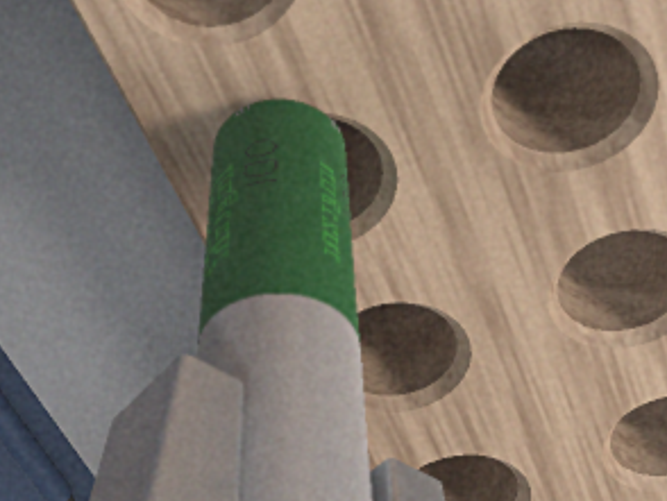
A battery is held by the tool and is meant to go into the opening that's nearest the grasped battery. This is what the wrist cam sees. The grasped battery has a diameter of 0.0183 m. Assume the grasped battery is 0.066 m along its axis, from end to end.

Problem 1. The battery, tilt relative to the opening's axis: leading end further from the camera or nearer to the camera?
nearer
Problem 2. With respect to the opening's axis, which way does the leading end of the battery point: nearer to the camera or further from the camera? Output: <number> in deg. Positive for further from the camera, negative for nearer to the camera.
-3
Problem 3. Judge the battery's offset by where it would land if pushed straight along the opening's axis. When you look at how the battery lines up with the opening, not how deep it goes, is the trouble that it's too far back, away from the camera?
No
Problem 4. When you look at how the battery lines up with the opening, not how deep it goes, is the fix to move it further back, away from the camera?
Yes
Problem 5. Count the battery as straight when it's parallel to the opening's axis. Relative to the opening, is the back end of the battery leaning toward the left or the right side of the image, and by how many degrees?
Toward the left side, 2 degrees
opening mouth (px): (312, 183)
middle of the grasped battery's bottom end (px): (279, 150)
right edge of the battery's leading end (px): (344, 147)
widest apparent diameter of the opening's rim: 144 px
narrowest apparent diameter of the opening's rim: 115 px
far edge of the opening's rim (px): (315, 239)
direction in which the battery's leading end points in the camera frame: [0.00, -0.57, 0.82]
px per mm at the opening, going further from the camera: 5.6
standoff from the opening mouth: 0.6 mm
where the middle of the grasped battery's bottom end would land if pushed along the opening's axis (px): (278, 147)
